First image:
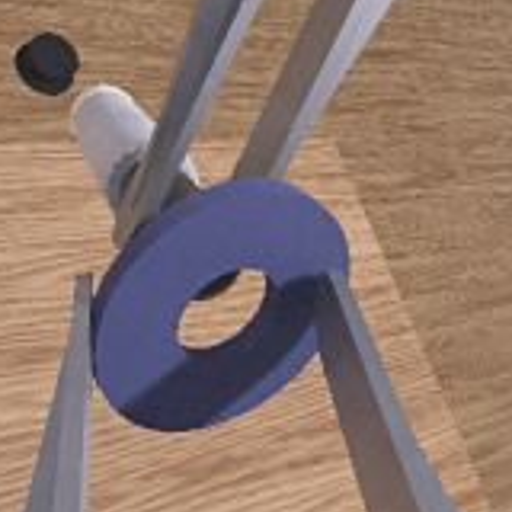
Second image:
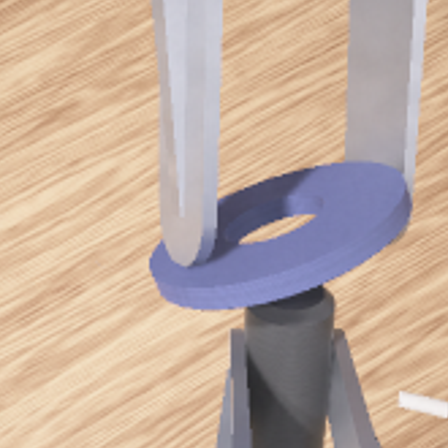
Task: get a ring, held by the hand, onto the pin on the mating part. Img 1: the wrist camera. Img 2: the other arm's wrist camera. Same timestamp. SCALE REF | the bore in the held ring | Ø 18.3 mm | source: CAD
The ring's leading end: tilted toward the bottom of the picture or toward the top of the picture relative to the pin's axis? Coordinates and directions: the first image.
Up

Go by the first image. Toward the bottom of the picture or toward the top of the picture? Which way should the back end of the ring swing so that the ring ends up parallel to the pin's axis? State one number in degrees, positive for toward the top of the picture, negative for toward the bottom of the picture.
15.2

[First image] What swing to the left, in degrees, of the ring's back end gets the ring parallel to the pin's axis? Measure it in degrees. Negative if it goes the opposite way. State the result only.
15.1

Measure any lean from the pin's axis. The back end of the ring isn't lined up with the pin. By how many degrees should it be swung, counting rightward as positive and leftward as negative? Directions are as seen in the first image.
-15.1°

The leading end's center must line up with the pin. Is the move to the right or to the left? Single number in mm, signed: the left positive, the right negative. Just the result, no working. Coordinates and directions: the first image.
0.2

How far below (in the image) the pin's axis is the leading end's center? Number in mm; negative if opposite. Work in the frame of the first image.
3.7

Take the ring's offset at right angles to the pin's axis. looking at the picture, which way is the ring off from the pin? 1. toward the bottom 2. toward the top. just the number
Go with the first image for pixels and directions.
1
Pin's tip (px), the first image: [203, 261]
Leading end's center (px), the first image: [216, 302]
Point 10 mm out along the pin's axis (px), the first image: [218, 283]
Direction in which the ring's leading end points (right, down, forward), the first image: [-0.40, -0.41, 0.82]
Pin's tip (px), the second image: [290, 290]
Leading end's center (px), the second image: [280, 238]
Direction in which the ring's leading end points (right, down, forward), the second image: [0.35, 0.90, 0.27]
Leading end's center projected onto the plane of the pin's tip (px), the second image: [279, 280]
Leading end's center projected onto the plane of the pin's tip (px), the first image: [203, 282]

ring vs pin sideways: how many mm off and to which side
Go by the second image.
2.1 mm, left
